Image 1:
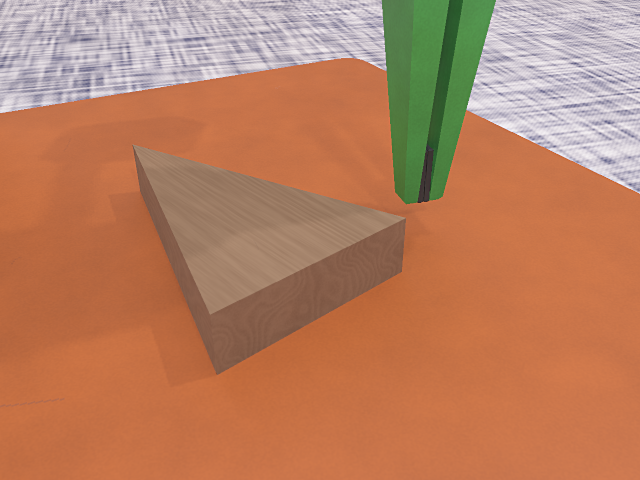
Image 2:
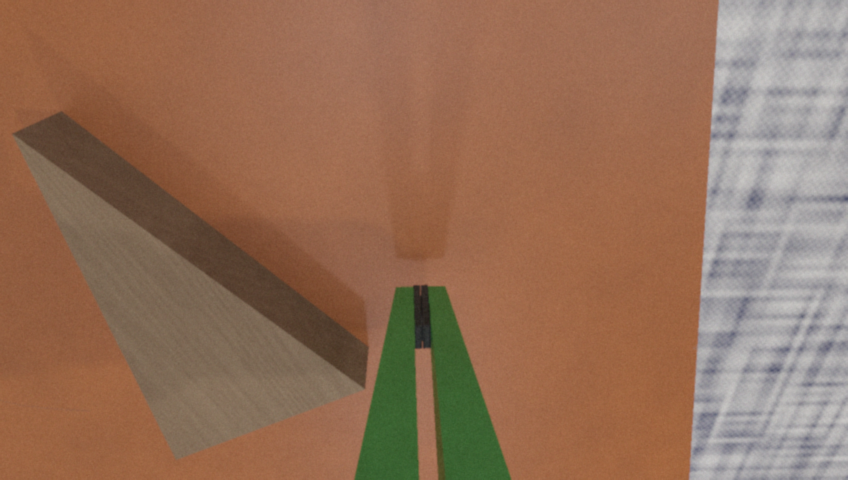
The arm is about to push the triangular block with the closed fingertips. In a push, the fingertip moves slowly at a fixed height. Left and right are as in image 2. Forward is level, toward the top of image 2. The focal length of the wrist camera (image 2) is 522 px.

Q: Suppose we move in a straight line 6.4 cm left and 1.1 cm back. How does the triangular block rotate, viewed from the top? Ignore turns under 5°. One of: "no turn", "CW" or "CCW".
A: CW

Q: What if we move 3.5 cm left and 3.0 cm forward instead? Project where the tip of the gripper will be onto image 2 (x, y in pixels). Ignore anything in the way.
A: (301, 213)
